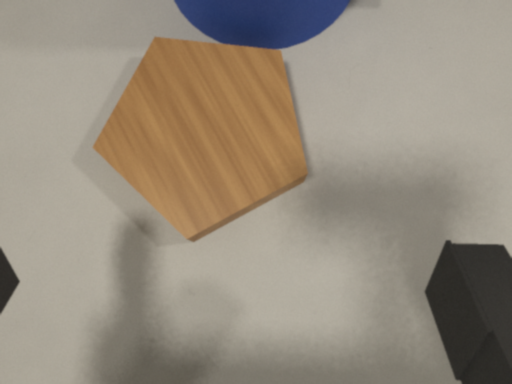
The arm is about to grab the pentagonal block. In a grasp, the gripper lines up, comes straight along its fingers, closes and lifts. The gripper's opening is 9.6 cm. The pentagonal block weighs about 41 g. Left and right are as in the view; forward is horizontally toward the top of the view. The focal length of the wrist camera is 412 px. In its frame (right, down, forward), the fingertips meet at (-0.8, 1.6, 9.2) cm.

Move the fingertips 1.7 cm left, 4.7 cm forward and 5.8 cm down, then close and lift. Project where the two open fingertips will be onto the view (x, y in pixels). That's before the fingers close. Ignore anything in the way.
(68, 138) and (316, 142)

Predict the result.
It's held firmly, and lifts cleanly.

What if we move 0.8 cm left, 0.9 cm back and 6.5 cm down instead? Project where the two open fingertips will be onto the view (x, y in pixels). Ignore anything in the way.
(87, 288) and (342, 294)
